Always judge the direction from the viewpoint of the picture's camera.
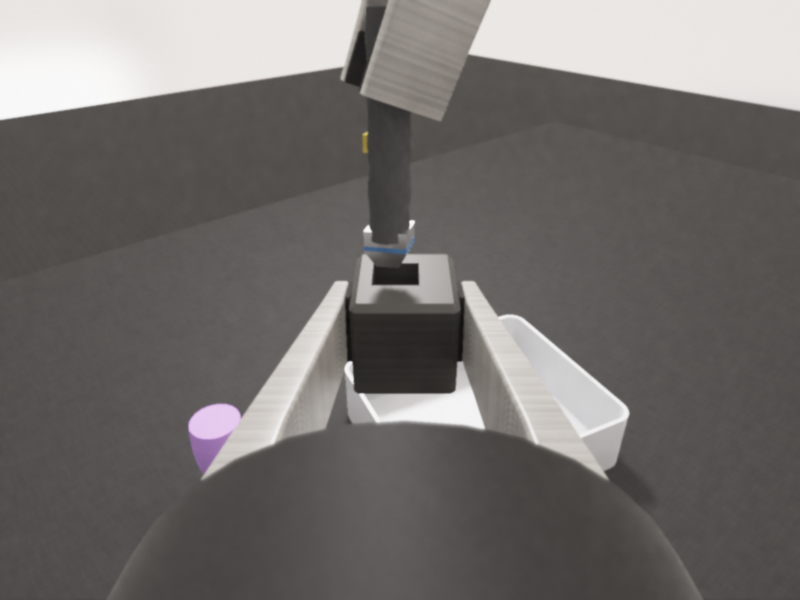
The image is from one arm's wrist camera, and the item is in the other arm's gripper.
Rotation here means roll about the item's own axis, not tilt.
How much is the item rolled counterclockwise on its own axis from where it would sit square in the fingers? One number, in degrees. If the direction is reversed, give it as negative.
-29.1
